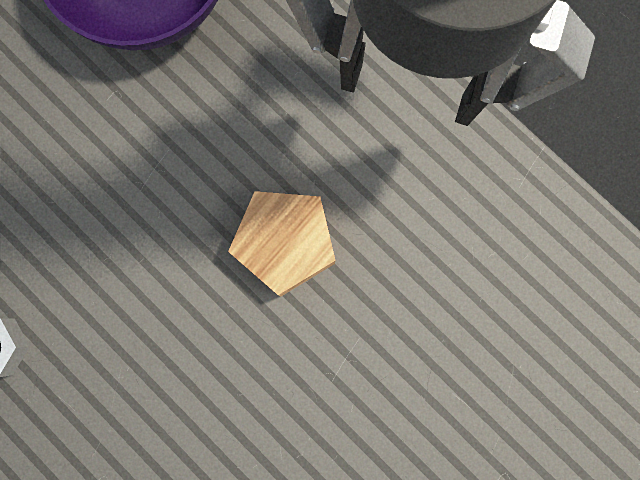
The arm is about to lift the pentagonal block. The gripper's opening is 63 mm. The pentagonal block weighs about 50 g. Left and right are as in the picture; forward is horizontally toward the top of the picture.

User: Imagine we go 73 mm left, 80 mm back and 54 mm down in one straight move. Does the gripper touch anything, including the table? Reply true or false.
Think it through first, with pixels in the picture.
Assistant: Path of the gripper's tip: [408, 93] to [292, 237]
Height above the table: 73 mm to 18 mm
After 106 mm, a finger hits the pentagonal block at [255, 219].
Answer: true
